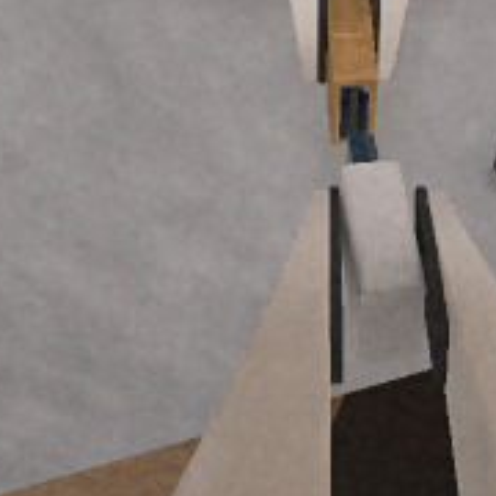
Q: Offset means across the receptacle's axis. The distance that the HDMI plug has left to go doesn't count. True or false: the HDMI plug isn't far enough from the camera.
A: True
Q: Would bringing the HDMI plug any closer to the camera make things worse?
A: Yes
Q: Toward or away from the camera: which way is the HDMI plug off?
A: Toward the camera
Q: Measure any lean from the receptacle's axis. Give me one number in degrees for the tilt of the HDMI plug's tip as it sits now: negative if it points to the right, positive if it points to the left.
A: +4°
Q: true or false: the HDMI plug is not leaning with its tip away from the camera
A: false
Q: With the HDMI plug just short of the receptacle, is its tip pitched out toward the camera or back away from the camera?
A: Back away from the camera
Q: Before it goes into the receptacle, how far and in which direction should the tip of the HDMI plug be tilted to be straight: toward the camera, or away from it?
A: 4° toward the camera
